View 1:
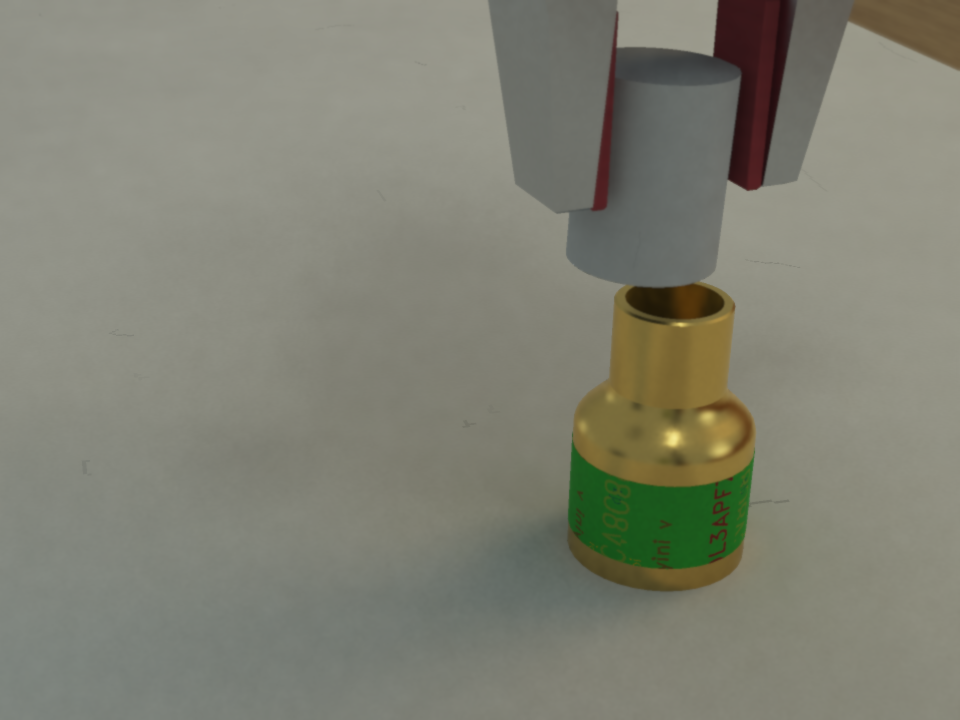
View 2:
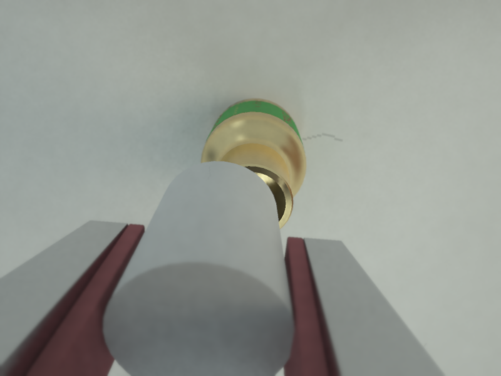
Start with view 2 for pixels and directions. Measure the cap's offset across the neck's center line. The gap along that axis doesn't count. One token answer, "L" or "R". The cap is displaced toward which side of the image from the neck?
L
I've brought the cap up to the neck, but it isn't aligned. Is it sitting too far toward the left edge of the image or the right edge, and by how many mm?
The left edge, 5.7 mm
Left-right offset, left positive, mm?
5.7 mm
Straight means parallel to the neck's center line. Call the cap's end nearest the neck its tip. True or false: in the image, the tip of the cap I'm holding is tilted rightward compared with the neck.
False
